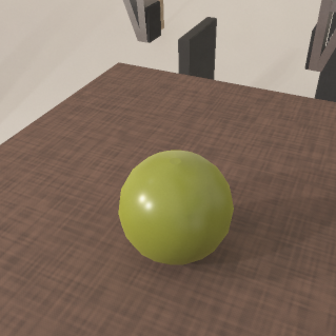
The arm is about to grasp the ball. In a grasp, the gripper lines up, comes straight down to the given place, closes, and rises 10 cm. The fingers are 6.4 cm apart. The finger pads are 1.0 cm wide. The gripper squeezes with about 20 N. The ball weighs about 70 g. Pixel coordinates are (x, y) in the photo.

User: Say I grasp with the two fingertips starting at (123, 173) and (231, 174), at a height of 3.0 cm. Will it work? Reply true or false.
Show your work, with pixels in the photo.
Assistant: Way in: clear.
The fingers overlap it by 1.8 cm from their tips.
They meet a corner or a slope.
That's too steep for friction to hold.
Answer: false
